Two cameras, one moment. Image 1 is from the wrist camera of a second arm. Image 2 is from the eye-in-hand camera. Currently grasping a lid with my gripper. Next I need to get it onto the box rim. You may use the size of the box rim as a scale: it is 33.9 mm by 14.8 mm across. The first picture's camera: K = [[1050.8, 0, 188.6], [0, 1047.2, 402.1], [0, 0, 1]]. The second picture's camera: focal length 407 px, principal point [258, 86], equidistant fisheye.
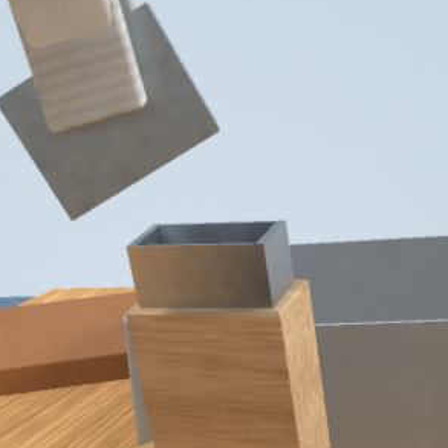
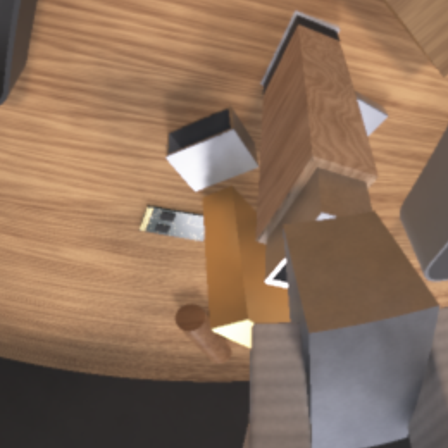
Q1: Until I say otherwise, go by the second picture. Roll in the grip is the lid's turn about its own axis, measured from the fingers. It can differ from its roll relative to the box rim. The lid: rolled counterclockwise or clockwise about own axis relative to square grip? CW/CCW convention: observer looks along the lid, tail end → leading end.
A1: counterclockwise

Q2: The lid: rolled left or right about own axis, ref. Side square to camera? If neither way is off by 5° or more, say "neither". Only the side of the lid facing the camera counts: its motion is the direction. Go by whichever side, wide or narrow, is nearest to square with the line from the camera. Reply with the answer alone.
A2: right

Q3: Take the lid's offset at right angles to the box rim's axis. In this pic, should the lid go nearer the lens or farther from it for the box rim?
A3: Farther

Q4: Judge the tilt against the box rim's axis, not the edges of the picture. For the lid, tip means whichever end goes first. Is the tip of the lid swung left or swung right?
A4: It's swung left.

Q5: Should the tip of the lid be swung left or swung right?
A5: It should be swung right.

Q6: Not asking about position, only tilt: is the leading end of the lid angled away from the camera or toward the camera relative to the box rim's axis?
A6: away

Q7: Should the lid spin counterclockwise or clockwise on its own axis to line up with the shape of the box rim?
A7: clockwise

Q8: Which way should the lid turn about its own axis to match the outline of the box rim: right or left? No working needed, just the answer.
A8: right

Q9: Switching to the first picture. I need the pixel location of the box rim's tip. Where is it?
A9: [205, 233]

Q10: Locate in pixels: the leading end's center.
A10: [146, 171]

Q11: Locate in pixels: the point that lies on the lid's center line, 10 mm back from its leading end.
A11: [122, 132]

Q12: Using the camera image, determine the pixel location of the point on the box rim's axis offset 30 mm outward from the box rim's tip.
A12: [182, 101]

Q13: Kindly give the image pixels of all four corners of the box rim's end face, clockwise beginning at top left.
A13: [126, 246], [153, 224], [286, 220], [263, 243]

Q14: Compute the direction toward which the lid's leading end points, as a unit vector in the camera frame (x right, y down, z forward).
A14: [0.52, 0.81, 0.29]

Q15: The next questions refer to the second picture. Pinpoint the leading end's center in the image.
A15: [330, 290]

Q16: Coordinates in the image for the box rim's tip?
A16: [316, 258]

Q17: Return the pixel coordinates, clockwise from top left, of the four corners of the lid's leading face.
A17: [282, 223], [374, 210], [367, 340], [292, 353]

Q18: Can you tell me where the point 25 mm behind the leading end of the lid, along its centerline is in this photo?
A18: [360, 377]

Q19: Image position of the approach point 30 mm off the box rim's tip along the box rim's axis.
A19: [322, 366]

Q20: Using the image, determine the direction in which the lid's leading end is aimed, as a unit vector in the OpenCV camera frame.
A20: [-0.06, -0.18, 0.98]

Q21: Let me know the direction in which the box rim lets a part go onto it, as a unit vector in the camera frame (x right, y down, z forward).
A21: [0.04, -0.53, 0.85]

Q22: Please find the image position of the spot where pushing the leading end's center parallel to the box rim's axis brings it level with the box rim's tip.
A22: [325, 233]

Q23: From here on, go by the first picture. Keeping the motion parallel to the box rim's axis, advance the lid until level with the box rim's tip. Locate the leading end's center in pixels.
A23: [160, 239]

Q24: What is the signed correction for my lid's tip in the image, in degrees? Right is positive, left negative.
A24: -21°
